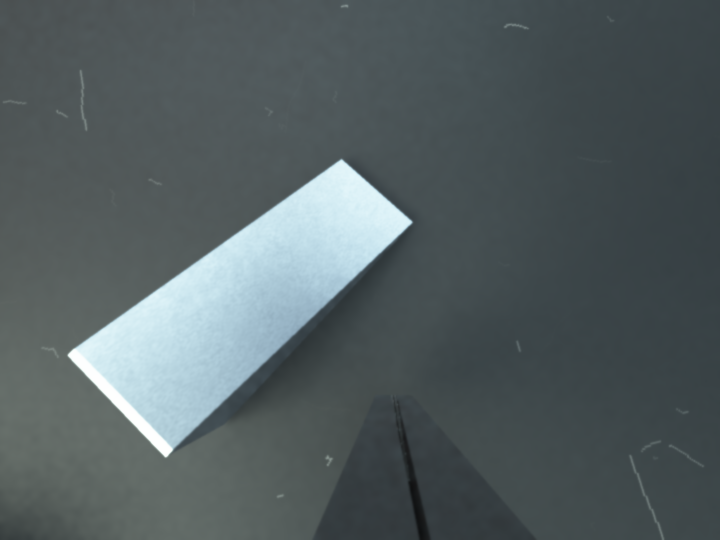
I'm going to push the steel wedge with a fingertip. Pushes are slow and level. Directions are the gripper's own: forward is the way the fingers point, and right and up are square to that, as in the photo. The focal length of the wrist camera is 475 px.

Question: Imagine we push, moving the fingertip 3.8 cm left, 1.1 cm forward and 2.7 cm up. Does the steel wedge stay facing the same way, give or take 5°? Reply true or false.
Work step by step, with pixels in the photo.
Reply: The push goes from (393, 405) to (263, 301).
In the photo, it goes mostly left.
The center of mass is at (246, 312).
The push's line passes above the center of mass.
Pushing left, above the center of mass, turns it counterclockwise.
Answer: false
